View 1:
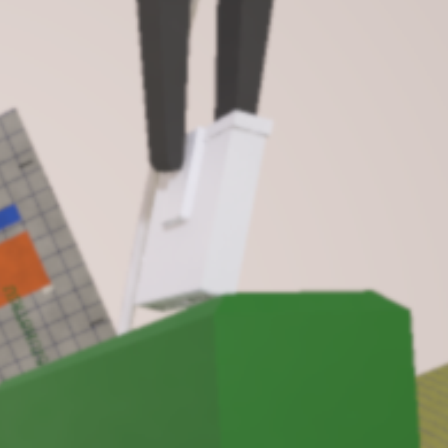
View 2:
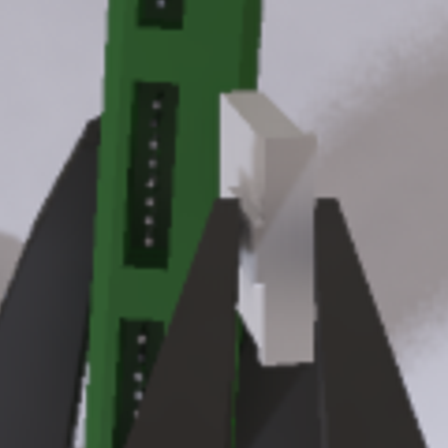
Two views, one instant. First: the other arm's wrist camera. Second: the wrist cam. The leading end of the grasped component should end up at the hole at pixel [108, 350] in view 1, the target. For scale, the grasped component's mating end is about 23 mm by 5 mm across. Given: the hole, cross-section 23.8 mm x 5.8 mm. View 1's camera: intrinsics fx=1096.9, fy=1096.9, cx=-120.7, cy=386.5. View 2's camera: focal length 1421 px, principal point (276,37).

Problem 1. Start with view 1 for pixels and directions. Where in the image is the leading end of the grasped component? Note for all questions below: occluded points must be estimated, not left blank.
(180,302)
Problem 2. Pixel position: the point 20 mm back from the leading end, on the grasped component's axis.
(206,168)
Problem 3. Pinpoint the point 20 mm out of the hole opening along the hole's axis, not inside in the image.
(102,211)
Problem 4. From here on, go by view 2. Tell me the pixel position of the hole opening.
(150,176)
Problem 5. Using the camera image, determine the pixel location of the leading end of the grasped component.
(240,184)
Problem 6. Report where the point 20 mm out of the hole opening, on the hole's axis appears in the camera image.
(134,216)
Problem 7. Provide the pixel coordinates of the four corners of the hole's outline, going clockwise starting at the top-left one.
(132,80), (179,83), (168,270), (122,266)
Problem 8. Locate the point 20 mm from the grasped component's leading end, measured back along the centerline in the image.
(279,238)
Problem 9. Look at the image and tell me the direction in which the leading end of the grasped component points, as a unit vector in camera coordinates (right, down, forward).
[-0.23, -0.18, 0.96]
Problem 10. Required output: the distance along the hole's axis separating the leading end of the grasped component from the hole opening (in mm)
7 mm
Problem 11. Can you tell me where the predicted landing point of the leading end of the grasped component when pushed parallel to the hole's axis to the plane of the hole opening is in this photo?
(242,172)
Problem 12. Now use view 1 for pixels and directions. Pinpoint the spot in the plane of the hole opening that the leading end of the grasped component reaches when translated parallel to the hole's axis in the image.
(183,349)
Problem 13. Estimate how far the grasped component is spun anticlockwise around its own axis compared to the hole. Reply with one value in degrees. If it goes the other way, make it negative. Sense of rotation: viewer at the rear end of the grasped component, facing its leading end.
4
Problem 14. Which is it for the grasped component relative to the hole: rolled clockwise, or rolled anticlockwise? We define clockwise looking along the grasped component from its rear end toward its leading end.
Anticlockwise
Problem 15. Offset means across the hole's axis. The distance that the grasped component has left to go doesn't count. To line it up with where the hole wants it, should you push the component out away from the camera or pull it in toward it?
Pull in
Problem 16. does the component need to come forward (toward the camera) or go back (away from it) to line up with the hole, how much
forward, 5 mm
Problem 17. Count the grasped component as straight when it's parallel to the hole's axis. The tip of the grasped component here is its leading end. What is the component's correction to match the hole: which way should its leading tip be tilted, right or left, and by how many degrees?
Right, 14 degrees
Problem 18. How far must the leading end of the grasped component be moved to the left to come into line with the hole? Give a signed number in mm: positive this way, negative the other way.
10
